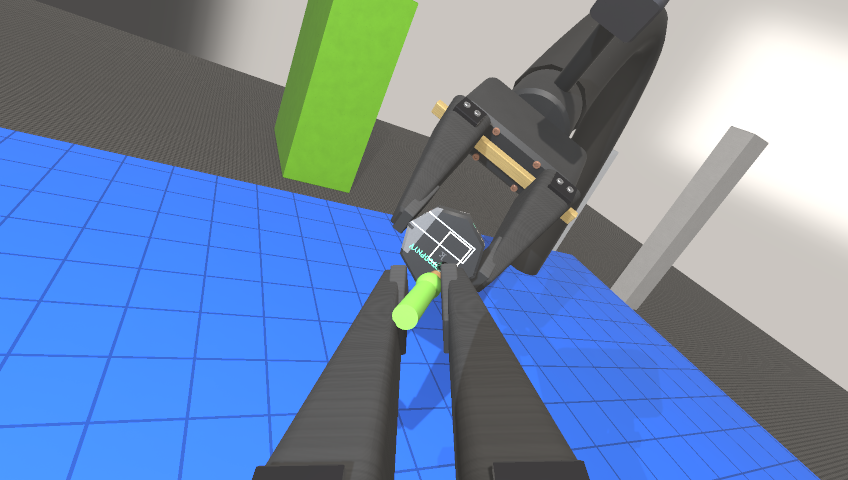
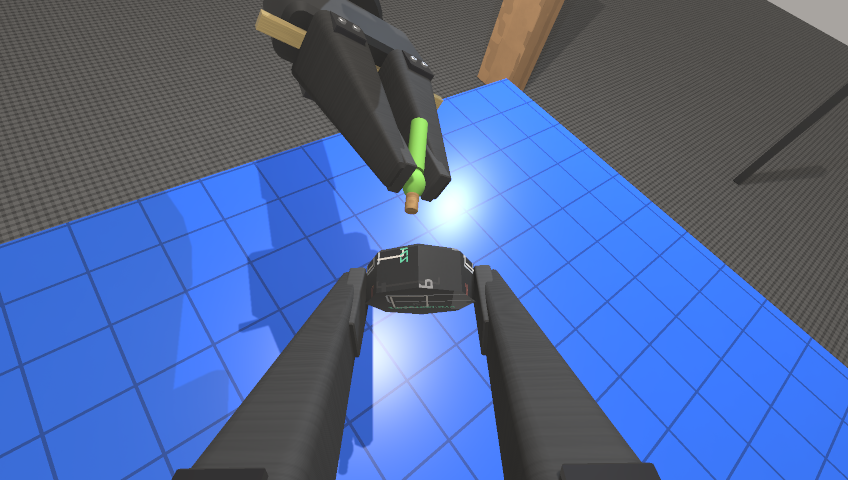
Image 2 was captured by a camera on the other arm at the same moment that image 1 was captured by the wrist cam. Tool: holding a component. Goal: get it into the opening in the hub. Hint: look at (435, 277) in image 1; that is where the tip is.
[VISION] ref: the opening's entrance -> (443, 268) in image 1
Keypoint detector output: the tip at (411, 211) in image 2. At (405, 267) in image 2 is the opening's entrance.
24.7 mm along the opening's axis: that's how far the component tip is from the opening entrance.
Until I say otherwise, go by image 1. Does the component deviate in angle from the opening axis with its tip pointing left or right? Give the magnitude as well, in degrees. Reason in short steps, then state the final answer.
Tip at (435, 277)
30 mm back along its center line: (418, 298)
If it were straight, that would be at (428, 298)
The difference has a component of 9.1 px left
At about 2.87 px/mm, that's 9.1 / 2.87 = 3.2 mm
Its tail end leans asin(3.2 / 30) = 6° that way, so its tip points right
Final answer: Right, 6°

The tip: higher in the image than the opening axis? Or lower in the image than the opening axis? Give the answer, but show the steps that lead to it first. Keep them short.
Tip at (435, 277), opening at (443, 268)
Gap along the axis ≈ 24.7 mm
Pushed straight in, it lands at (440, 264)
Its miss has a component of 4.2 px up in the image
Scale that way ≈ 2.04 px/mm
Offset = 4.2 / 2.04 = 2.1 mm
Final answer: Higher
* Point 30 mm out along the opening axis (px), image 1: (438, 285)
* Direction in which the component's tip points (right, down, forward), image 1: [0.22, -0.16, 0.96]
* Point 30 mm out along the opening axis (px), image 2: (405, 200)
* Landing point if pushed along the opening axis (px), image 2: (411, 266)
